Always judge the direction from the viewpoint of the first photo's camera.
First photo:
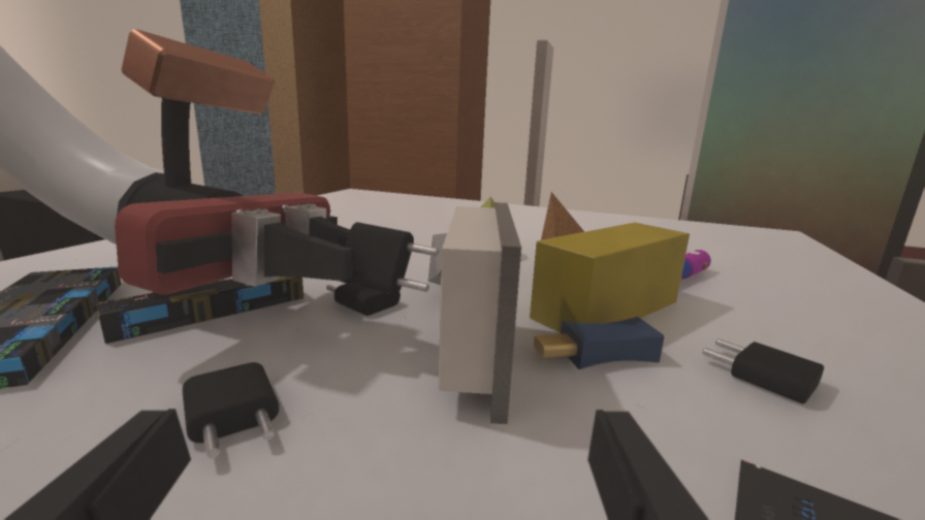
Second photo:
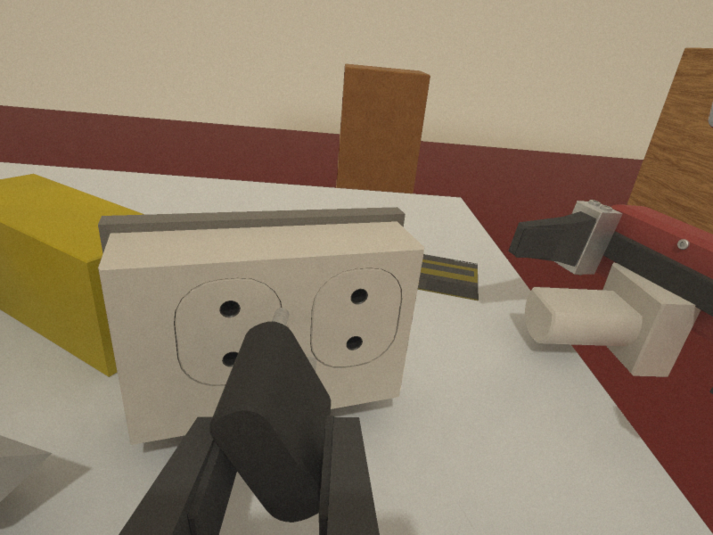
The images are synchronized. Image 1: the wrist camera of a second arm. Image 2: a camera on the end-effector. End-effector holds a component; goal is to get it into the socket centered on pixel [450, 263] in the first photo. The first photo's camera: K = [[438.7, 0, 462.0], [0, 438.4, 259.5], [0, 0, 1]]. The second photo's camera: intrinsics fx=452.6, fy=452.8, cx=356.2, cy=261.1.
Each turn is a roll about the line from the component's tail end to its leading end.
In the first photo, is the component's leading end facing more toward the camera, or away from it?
toward
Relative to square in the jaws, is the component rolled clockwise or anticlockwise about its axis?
clockwise
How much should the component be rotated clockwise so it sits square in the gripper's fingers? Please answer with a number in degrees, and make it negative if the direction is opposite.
-25
